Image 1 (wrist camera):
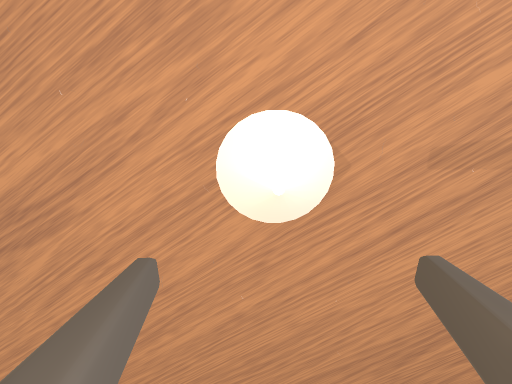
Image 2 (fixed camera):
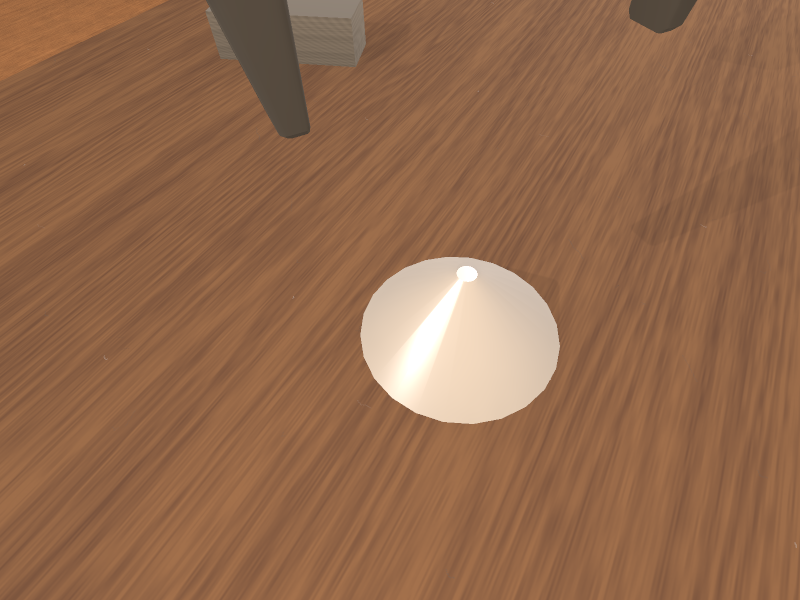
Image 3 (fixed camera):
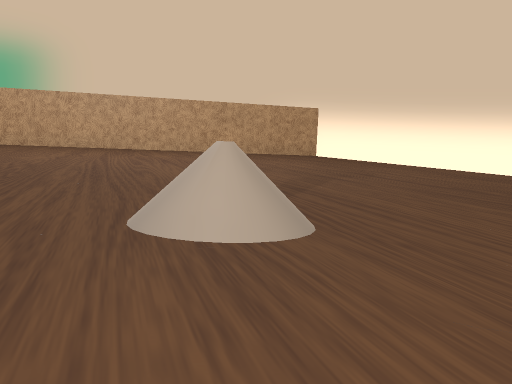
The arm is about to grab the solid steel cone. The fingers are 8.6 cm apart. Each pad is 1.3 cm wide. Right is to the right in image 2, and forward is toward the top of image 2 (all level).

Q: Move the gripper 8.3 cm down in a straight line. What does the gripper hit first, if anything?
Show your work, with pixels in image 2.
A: Path of the gripper's tip: (490, 67) to (459, 297)
Height above the table: 10.6 cm to 2.4 cm
Nothing is in the way.
Answer: Nothing
